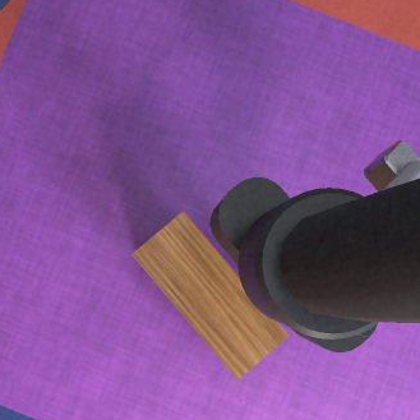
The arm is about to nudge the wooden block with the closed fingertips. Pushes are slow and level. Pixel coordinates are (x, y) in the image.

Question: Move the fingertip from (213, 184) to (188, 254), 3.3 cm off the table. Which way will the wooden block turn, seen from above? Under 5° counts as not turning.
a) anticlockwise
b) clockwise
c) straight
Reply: a
